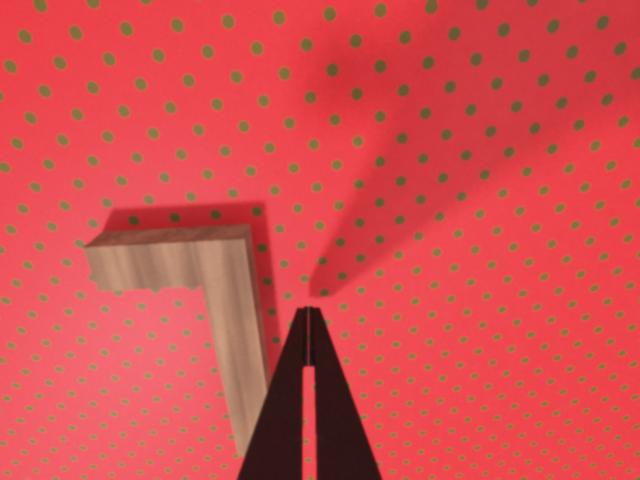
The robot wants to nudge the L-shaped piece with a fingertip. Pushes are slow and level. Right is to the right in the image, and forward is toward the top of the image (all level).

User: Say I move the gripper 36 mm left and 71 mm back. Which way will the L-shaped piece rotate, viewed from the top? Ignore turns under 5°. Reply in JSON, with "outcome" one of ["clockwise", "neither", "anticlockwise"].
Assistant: {"outcome": "clockwise"}

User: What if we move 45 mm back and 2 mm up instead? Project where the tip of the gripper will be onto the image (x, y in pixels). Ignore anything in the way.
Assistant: [309, 400]
